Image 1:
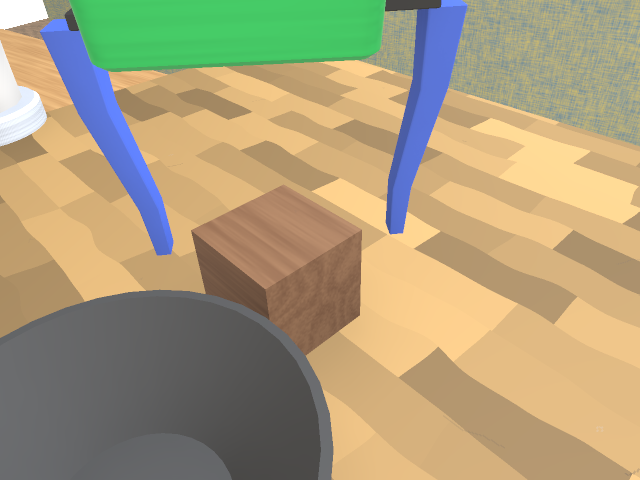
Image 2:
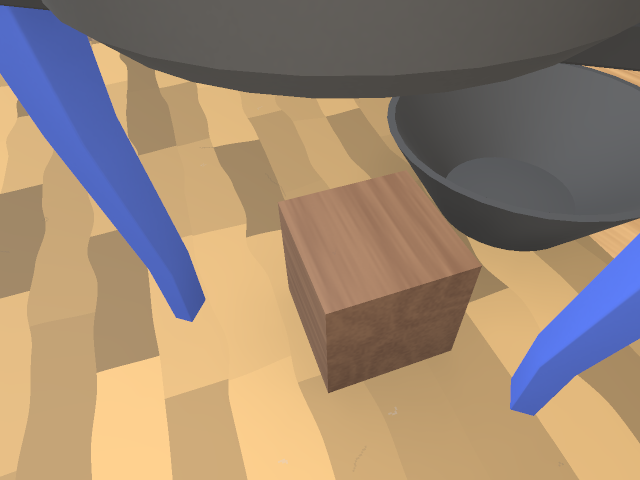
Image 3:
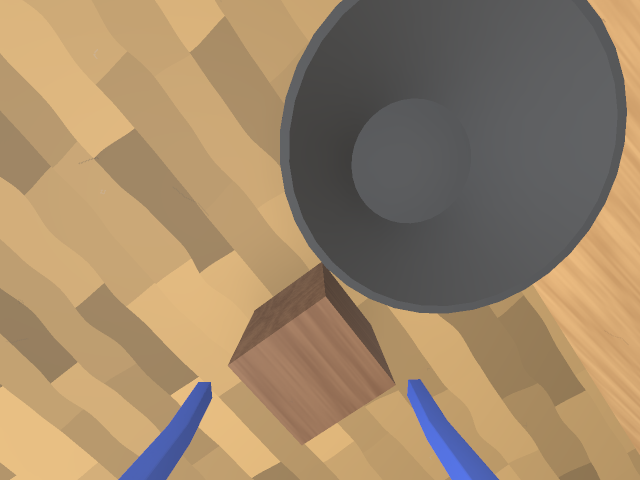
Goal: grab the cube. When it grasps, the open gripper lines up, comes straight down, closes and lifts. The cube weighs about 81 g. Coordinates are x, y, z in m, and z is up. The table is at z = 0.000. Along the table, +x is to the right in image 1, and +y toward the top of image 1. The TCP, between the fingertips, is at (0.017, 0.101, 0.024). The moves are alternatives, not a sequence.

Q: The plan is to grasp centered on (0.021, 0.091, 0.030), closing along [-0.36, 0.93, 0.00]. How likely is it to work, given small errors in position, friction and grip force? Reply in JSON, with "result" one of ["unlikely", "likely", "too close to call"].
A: {"result": "likely"}

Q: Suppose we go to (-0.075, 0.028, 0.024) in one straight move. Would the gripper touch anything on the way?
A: Yes

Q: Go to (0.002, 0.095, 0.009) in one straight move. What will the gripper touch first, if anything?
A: Nothing

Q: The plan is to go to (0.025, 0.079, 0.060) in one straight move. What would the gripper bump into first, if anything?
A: Nothing

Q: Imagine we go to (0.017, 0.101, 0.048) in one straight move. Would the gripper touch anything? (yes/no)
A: no
